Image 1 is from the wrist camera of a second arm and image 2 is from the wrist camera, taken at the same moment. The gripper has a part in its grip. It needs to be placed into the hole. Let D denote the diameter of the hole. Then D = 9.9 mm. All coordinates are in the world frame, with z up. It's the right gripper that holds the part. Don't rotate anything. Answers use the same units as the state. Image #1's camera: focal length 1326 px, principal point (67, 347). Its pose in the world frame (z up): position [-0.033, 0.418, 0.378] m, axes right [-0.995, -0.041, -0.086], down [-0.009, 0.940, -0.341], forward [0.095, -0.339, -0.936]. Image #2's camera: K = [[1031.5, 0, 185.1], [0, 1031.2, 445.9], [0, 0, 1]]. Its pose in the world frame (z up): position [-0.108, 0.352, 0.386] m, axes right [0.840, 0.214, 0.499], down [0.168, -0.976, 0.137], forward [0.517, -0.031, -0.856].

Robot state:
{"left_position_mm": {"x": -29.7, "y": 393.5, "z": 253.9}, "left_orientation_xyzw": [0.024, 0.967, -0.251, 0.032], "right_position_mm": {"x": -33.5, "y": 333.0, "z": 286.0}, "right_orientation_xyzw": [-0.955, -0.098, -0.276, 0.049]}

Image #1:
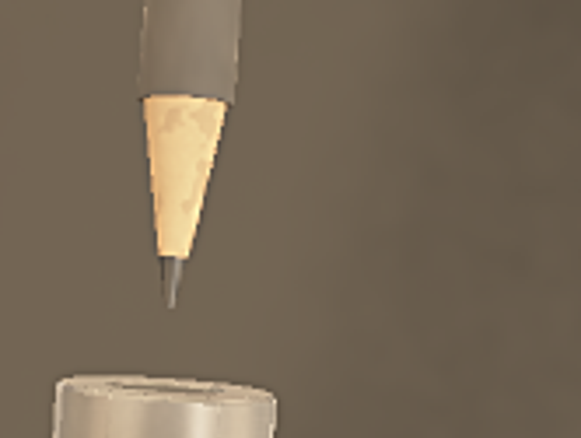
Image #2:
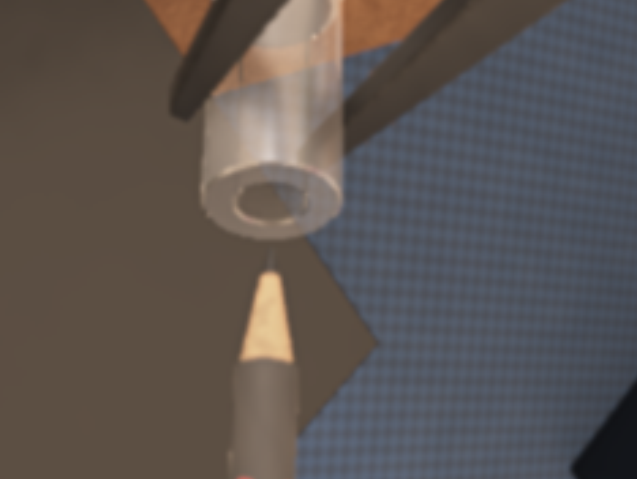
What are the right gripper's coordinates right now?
{"x": -33.5, "y": 333.0, "z": 286.0}
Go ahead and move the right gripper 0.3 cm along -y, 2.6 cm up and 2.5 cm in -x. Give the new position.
{"x": -58.5, "y": 330.0, "z": 312.0}
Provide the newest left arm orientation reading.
[0.024, 0.967, -0.251, 0.032]
